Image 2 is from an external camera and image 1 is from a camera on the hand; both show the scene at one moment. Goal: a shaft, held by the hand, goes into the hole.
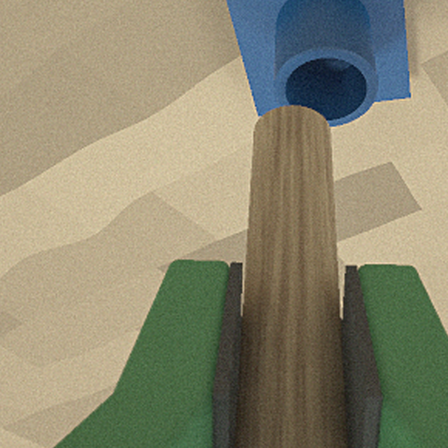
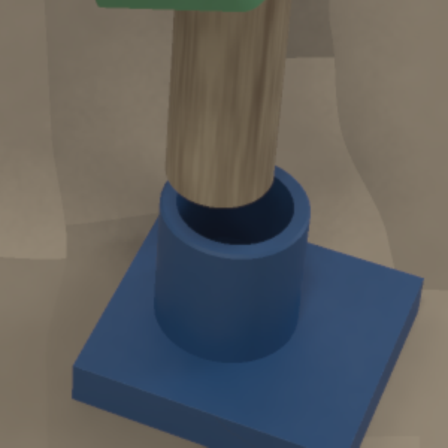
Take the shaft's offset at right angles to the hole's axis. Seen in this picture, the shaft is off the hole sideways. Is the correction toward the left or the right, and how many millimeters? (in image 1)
Toward the right, 6.5 mm
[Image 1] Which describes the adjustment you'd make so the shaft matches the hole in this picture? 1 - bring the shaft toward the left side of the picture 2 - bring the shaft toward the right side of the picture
2
